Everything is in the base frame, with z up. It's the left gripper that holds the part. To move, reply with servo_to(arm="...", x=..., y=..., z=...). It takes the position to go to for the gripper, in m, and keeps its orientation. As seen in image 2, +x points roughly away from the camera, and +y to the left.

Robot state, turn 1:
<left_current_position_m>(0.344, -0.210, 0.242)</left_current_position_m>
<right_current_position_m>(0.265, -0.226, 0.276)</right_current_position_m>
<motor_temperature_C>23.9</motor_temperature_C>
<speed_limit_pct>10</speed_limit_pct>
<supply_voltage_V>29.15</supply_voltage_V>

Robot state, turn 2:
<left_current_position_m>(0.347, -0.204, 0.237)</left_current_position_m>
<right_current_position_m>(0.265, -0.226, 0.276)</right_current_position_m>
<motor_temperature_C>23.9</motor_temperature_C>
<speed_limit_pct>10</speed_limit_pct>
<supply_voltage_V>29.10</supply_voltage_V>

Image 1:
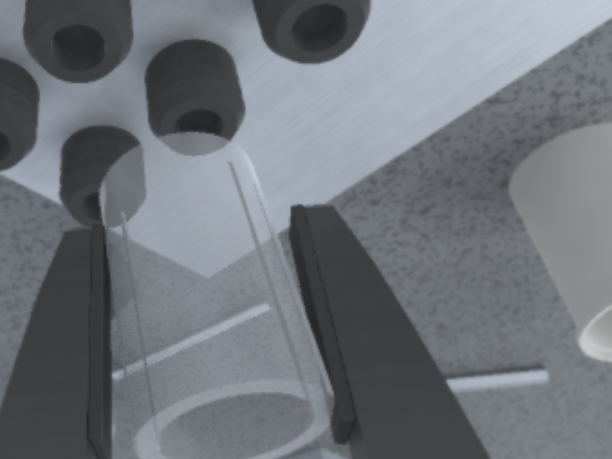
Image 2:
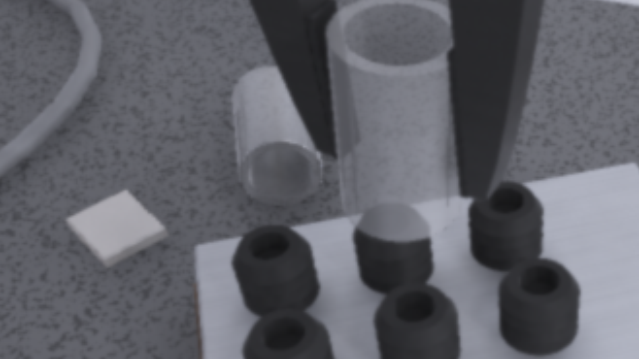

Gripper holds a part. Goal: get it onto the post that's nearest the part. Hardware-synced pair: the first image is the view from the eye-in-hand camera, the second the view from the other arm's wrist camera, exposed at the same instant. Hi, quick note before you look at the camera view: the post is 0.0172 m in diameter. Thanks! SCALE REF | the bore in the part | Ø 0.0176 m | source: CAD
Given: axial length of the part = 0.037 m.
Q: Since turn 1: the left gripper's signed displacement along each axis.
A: (0.003, 0.006, -0.005)

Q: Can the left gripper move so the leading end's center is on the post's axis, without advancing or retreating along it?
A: servo_to(arm="left", x=0.338, y=-0.204, z=0.237)
